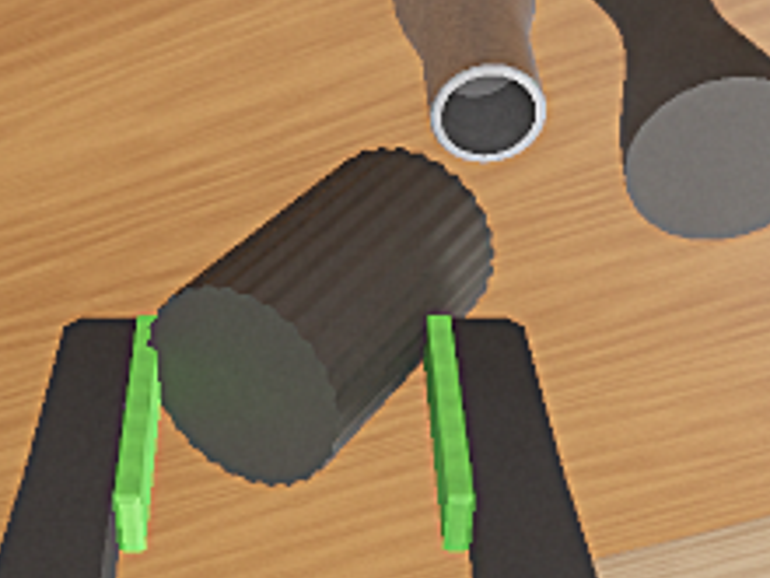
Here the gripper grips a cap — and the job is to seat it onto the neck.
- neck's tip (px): (488, 115)
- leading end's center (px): (405, 236)
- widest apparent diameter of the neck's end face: 117 px
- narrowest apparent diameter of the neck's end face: 96 px
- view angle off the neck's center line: 34°
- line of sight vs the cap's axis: 38°
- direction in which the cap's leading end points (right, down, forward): [0.52, -0.42, 0.75]
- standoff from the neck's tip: 16.3 mm
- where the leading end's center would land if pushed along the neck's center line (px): (396, 143)
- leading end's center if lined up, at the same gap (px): (506, 207)

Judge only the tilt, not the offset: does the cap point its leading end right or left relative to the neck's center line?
right

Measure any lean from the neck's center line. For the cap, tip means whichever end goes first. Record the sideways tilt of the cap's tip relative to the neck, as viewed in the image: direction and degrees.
Right, 29°

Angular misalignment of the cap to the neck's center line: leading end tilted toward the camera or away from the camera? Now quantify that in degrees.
away, 15°

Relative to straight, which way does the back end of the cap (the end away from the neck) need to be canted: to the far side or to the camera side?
Far side

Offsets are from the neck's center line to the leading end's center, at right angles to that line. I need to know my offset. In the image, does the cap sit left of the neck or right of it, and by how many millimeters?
Left of it, 10.1 mm

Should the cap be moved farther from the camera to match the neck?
No

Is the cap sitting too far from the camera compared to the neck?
Yes
